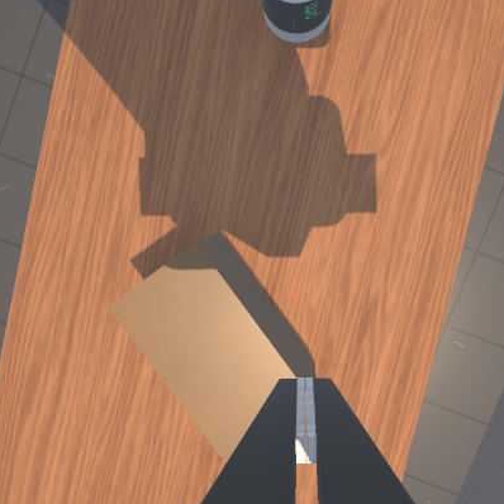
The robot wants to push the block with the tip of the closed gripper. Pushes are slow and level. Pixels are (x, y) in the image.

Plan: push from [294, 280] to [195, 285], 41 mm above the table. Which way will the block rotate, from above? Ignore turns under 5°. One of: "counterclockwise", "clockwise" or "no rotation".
counterclockwise
